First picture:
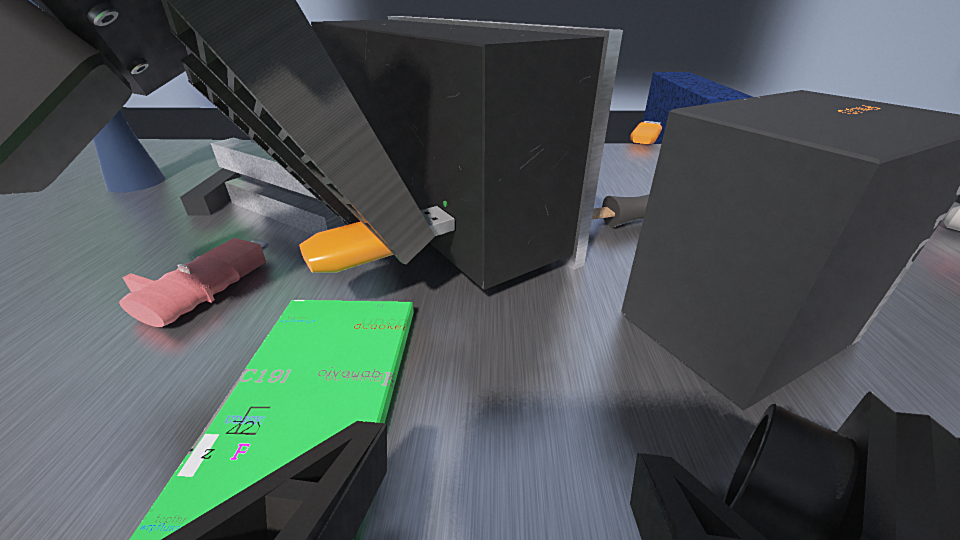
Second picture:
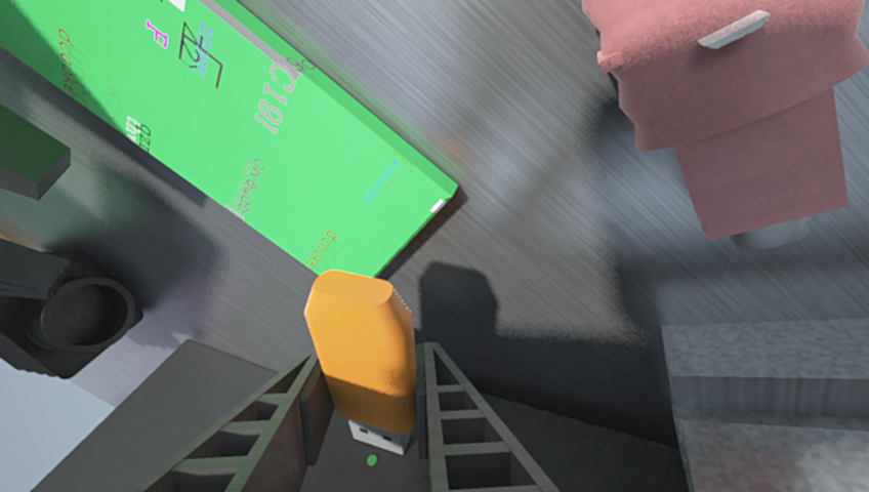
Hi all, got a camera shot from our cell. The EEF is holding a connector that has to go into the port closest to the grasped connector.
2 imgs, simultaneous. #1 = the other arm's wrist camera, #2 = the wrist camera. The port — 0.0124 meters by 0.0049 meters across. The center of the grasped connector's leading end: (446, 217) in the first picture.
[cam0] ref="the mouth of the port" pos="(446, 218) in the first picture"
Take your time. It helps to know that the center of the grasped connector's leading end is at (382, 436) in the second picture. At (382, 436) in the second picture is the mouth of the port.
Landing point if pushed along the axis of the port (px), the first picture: (446, 217)
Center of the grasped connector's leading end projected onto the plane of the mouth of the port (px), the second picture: (382, 437)
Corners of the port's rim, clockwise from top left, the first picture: (437, 205), (455, 218), (456, 231), (438, 217)
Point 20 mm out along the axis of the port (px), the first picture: (392, 233)

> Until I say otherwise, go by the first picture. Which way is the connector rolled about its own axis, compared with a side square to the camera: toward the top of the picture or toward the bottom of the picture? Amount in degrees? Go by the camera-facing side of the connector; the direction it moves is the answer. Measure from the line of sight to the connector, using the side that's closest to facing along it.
29° down
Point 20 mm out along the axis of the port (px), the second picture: (372, 387)
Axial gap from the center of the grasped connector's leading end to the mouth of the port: 0 mm

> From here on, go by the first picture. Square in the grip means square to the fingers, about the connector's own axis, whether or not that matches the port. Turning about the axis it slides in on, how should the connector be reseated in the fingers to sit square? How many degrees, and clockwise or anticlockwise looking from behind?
21 degrees anticlockwise

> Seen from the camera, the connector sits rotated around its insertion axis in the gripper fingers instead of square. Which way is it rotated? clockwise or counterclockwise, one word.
clockwise
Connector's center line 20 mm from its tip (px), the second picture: (372, 387)
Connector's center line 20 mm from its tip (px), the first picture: (391, 233)
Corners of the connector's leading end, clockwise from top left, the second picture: (362, 419), (410, 435), (403, 455), (353, 438)
